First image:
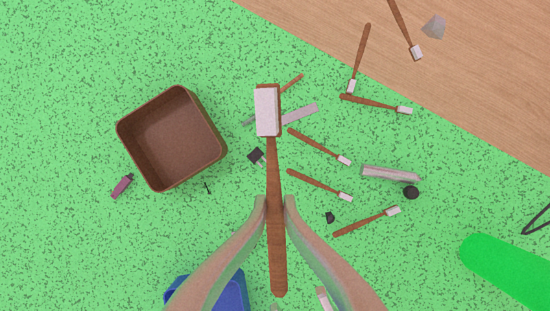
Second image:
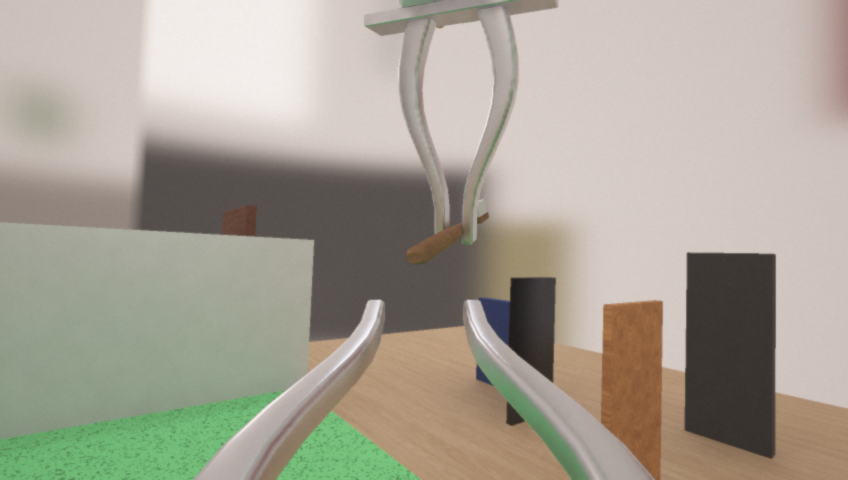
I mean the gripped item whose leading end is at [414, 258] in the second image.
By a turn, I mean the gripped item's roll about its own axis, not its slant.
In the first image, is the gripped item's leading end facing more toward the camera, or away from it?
away
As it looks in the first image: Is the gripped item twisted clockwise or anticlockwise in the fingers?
clockwise
